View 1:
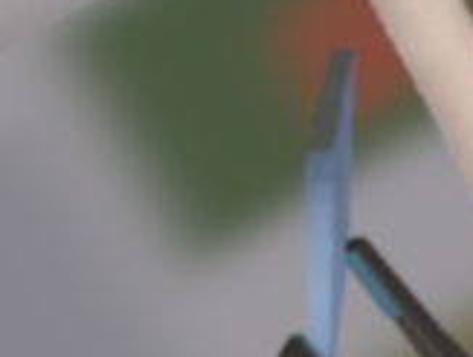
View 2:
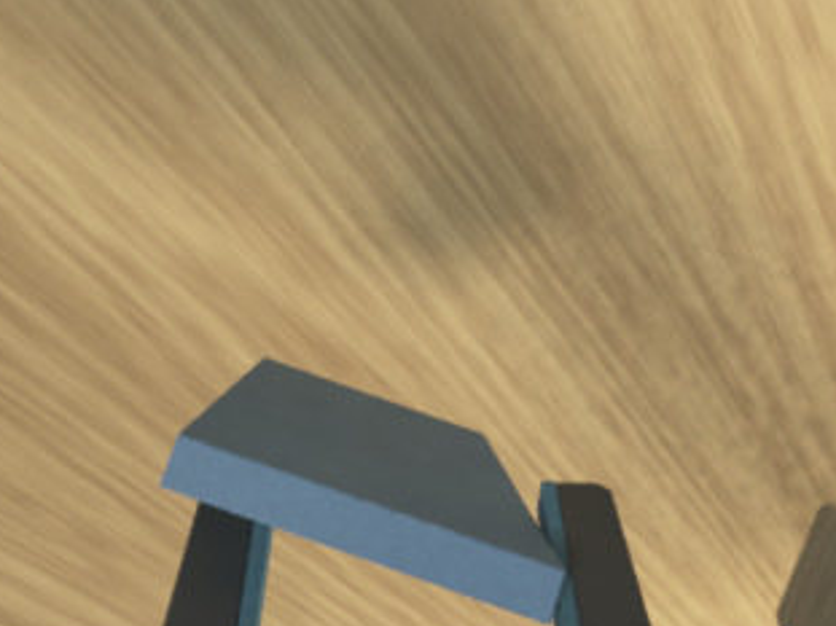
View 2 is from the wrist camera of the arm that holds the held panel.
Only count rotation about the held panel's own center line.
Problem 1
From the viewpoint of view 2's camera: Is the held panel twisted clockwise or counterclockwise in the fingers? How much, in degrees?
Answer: 17° clockwise

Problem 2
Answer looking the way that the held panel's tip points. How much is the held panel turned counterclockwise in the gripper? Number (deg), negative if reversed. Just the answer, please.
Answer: -17

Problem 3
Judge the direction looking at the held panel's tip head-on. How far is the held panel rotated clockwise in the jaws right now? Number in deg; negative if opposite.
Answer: -17

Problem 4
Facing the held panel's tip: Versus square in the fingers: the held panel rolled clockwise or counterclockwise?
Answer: Counterclockwise
